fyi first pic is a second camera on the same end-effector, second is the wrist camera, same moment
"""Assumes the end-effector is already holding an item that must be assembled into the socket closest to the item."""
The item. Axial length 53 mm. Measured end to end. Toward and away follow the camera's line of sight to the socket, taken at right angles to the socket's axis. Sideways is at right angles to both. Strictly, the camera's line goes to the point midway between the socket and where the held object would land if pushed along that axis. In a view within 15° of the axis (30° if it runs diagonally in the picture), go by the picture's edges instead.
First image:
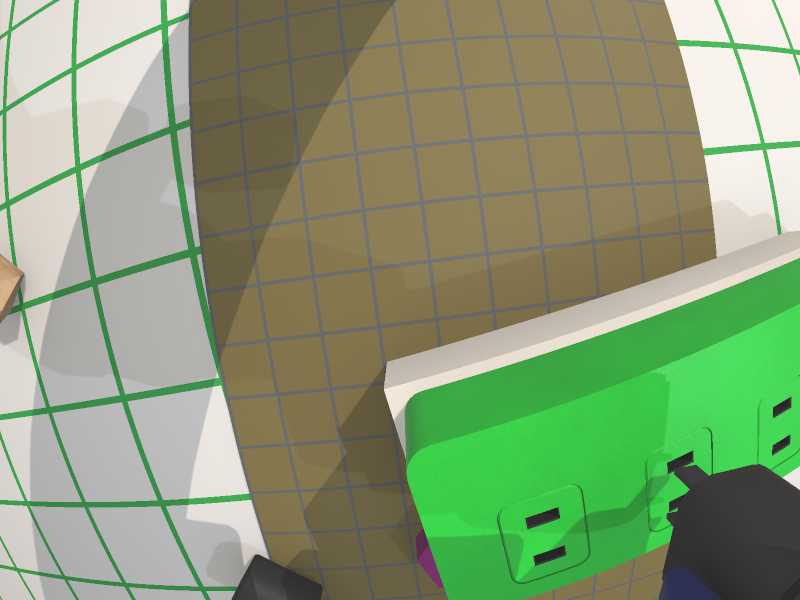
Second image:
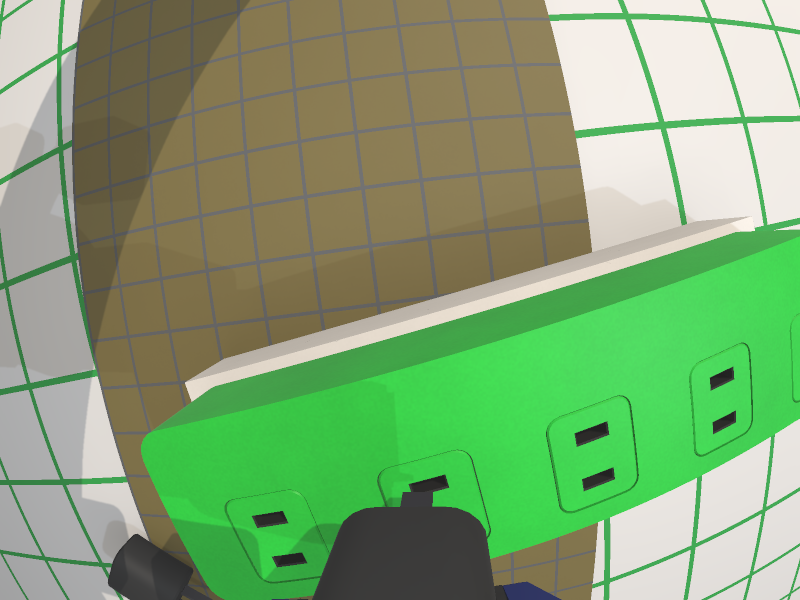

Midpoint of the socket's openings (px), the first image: (681, 482)
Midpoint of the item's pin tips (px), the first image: (680, 491)
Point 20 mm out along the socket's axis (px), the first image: (724, 518)
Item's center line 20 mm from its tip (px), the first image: (719, 531)
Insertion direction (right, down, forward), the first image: [0.00, -0.10, 1.00]
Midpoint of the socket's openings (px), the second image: (436, 508)
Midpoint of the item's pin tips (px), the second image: (419, 518)
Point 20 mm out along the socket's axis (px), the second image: (443, 561)
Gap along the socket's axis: 6 mm
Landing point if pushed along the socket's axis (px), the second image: (418, 505)
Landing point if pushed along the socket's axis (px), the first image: (669, 481)
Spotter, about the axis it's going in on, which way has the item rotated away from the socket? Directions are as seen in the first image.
Clockwise
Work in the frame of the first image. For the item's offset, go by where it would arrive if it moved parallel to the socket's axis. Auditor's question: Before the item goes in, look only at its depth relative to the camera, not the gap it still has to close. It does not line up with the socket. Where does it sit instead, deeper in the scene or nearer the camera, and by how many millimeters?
Nearer the camera, 4 mm
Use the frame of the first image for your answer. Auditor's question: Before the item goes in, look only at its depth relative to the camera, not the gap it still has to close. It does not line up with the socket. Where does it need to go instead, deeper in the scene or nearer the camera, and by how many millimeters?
Deeper in the scene, 4 mm
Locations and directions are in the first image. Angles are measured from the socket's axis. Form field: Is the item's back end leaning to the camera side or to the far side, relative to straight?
The back end leans 4.3° to the camera side.
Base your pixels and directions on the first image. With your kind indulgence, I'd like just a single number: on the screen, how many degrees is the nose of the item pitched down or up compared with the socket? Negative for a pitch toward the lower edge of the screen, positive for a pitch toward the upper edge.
+2.4°
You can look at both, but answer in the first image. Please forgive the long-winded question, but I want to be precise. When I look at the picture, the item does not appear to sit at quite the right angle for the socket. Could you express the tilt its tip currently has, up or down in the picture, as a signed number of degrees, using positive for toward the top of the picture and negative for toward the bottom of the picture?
+2.4°
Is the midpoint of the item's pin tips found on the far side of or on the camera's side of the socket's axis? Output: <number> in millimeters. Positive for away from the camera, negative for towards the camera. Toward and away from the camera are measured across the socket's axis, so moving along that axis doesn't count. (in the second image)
-1
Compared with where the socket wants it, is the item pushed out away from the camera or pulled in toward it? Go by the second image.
Pulled in
